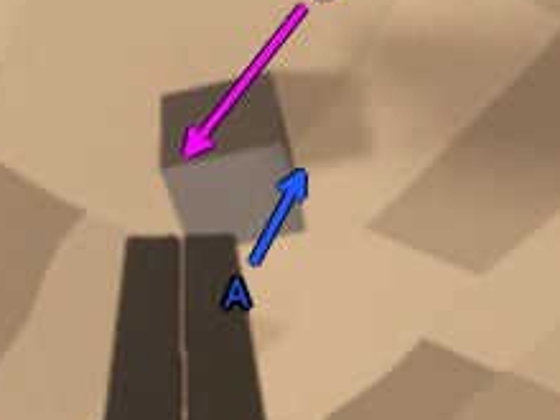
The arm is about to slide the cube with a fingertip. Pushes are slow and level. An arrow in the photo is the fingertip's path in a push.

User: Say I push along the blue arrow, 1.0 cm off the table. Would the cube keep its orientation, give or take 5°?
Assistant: No
